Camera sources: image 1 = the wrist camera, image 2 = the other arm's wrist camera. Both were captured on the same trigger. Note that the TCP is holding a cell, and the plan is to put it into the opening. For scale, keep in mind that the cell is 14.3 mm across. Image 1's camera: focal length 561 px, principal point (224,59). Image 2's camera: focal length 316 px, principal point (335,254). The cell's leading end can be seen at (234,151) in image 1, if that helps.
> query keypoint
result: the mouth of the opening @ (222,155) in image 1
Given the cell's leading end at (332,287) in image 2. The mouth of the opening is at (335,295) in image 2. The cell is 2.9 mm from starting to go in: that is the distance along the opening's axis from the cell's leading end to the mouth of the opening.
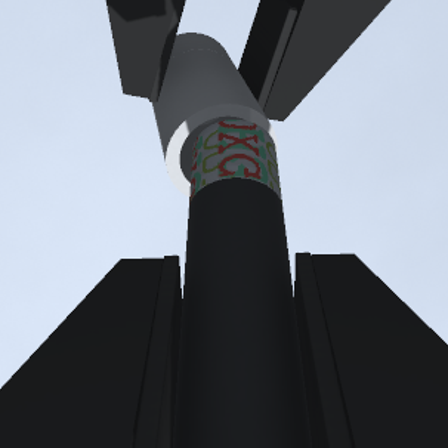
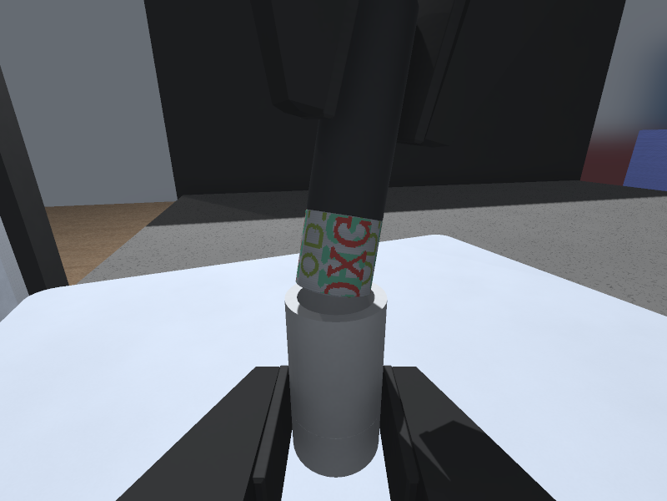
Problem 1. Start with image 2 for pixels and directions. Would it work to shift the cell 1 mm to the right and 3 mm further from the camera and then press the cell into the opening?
Not yet. Tilt the cell's back end 9 degrees to the left and 13 degrees nearer to the camera, pivoting on its tip. Then make that move, and slide it straight in.
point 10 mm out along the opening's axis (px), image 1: (236,187)
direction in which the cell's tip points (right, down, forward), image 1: [0.00, -0.53, 0.85]
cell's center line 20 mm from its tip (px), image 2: (349,181)
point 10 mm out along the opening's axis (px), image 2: (335,247)
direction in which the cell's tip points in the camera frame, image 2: [-0.15, 0.98, 0.11]
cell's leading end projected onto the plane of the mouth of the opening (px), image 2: (332,301)
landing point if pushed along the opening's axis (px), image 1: (230,142)
